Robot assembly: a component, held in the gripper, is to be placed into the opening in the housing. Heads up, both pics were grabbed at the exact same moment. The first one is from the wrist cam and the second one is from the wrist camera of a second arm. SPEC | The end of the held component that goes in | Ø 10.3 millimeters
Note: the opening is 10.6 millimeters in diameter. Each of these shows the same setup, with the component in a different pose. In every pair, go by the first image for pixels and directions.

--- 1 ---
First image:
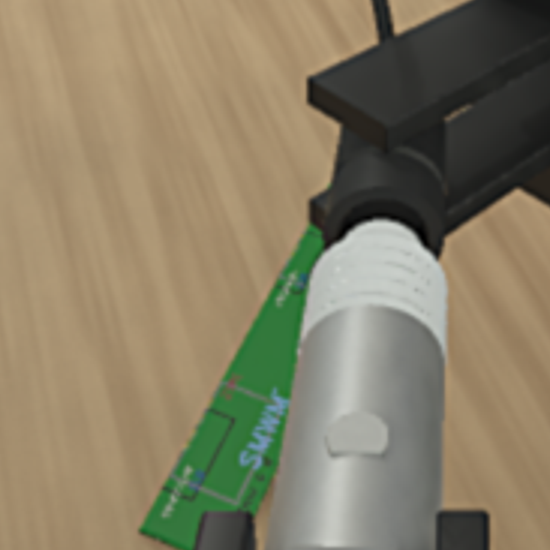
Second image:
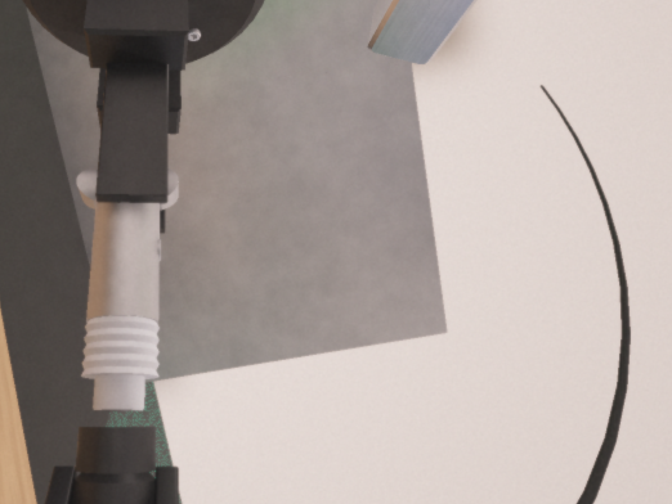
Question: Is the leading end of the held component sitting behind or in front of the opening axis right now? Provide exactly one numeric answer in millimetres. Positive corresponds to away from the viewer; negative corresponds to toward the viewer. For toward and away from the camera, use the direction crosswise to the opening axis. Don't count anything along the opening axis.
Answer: 0
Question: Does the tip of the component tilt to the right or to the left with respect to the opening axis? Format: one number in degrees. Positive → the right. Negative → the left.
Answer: 0.0
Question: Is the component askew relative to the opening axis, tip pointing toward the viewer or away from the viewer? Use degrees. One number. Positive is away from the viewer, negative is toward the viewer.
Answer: 0.0
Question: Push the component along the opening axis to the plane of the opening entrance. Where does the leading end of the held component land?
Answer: (383, 238)

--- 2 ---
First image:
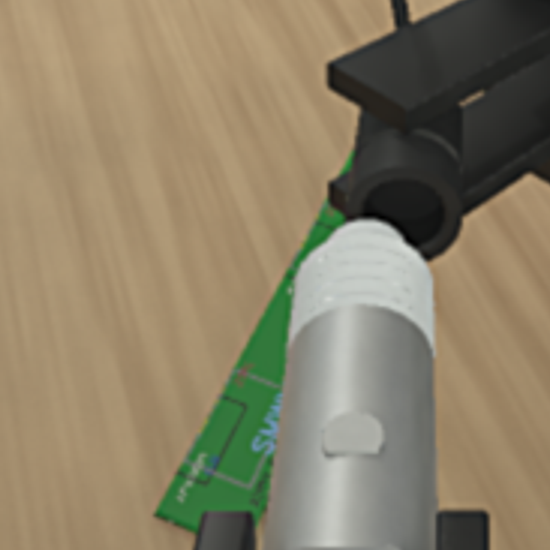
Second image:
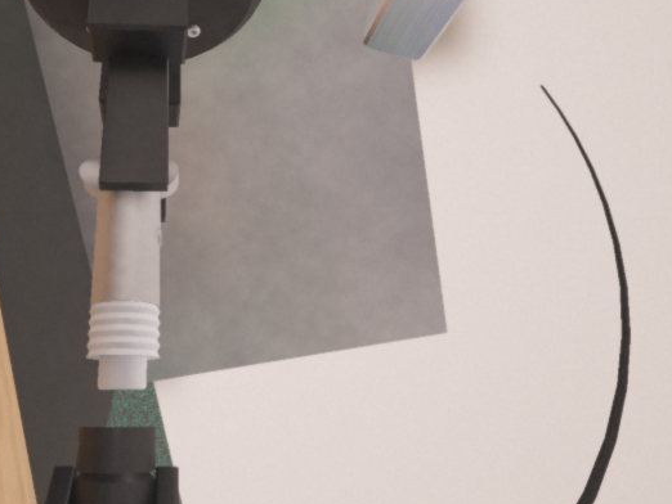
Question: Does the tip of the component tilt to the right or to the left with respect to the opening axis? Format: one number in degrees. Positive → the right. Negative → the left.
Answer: -2.5
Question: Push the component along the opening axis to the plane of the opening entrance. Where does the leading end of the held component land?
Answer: (370, 215)

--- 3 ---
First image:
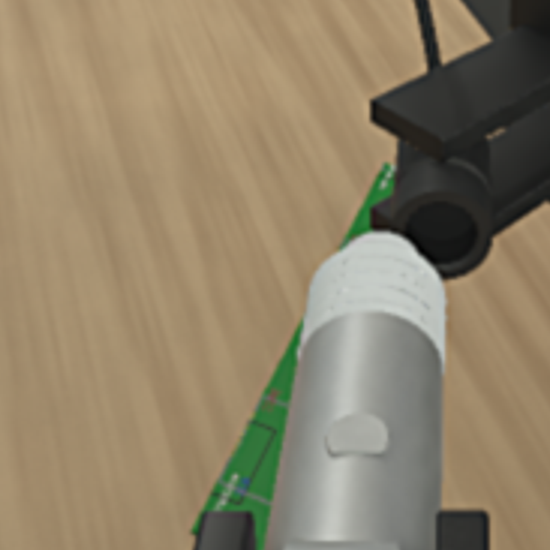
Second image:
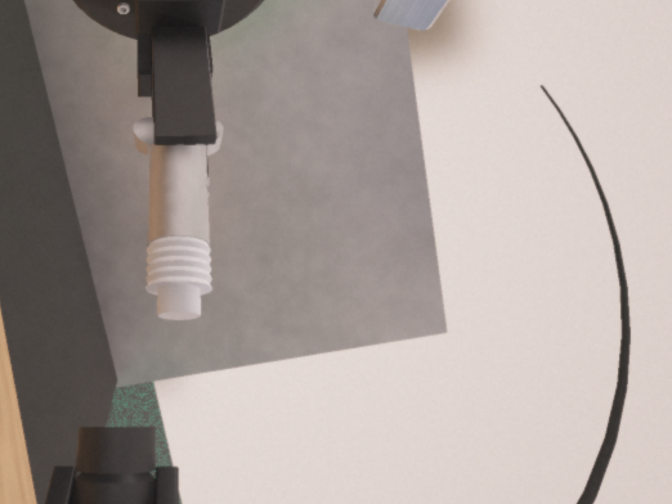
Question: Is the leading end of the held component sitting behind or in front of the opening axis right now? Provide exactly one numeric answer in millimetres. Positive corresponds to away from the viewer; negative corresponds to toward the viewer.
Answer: -12
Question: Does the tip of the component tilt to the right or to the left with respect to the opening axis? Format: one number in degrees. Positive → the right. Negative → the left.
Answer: -0.3
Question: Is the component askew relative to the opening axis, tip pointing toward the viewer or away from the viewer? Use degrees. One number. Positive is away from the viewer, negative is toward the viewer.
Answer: 0.2
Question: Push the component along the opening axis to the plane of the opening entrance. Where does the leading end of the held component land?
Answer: (391, 159)

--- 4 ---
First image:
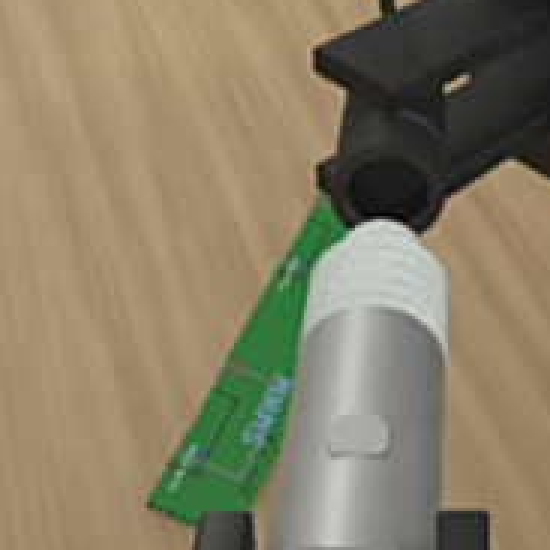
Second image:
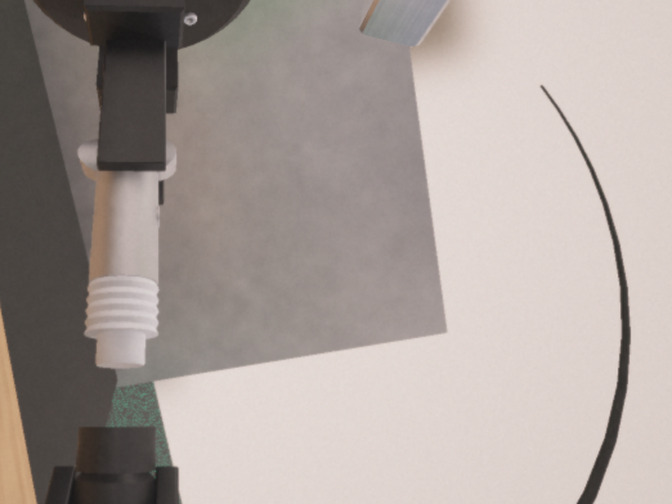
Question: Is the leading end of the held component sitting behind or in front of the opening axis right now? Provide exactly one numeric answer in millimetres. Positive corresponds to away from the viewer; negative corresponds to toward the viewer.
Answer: 0
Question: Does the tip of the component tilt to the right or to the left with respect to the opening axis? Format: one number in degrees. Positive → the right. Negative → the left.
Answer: 0.2
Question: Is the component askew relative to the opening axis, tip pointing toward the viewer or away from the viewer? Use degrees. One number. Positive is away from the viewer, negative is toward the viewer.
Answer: -0.5
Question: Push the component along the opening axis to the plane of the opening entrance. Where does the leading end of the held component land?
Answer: (387, 196)

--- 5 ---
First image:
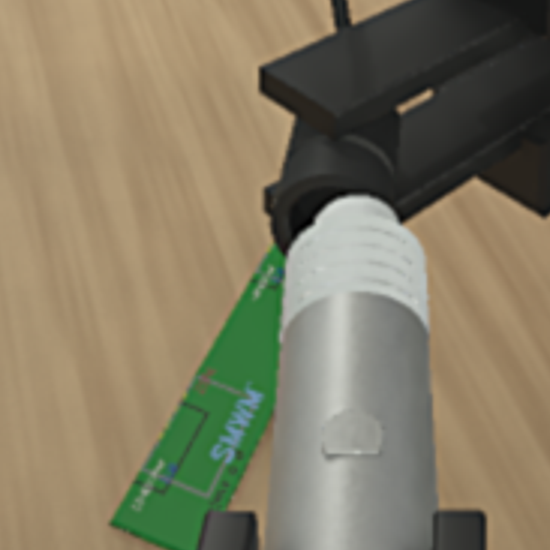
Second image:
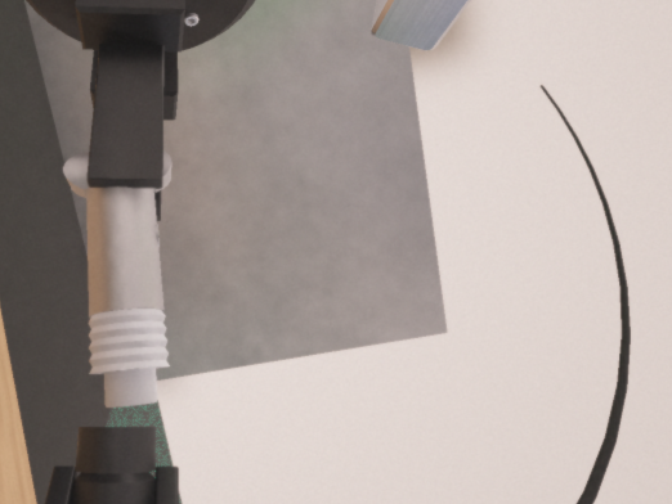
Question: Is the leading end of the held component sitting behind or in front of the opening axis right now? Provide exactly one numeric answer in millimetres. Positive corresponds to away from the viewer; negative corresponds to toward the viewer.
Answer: -3
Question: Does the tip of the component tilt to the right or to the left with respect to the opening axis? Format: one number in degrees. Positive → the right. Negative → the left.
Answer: -5.1
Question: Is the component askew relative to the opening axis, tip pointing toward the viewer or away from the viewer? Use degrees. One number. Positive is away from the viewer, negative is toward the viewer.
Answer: -4.7
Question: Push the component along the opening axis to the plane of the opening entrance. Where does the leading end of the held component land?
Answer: (359, 207)
